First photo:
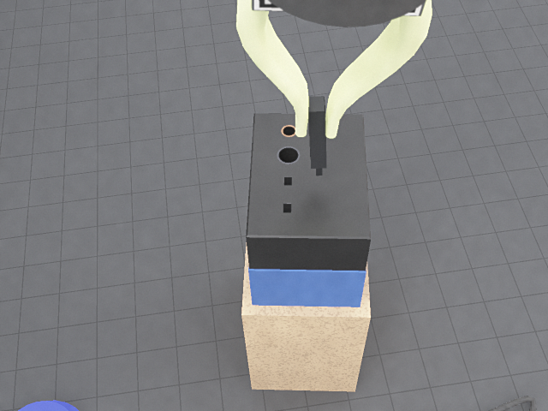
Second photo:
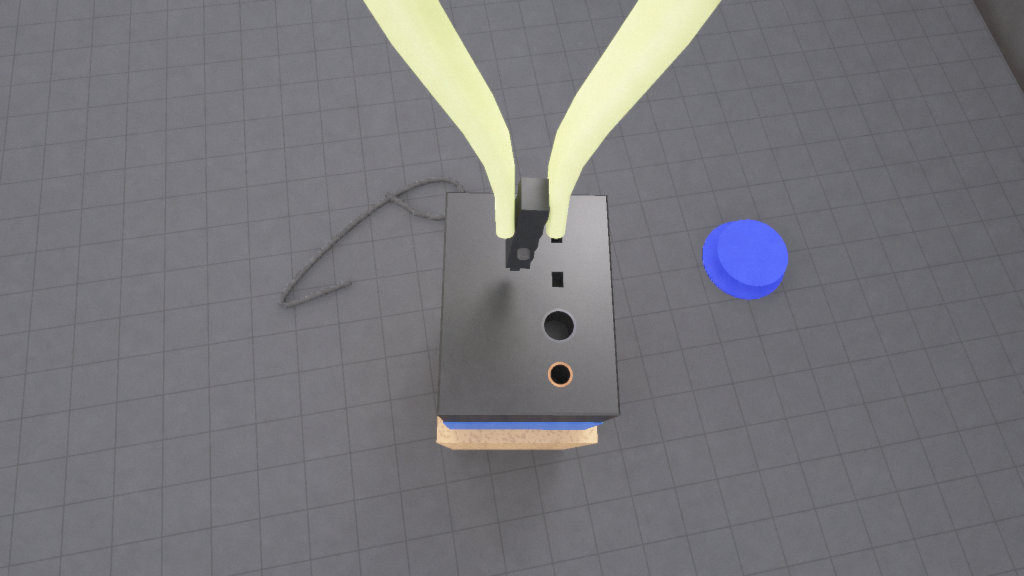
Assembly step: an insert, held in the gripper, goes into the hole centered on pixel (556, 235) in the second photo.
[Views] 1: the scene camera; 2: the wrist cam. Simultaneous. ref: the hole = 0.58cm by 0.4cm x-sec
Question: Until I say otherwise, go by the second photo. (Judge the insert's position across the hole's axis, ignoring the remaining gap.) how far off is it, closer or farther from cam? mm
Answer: closer, 19.3 mm
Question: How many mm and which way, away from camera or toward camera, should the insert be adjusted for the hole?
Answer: 19.3 mm away from the camera.
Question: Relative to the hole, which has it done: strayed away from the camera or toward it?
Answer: toward
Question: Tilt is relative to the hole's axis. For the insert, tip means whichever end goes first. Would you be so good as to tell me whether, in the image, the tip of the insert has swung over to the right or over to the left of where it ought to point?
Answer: It has swung 3° over to the left.
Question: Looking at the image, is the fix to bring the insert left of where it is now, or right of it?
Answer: The fix is to bring it right.
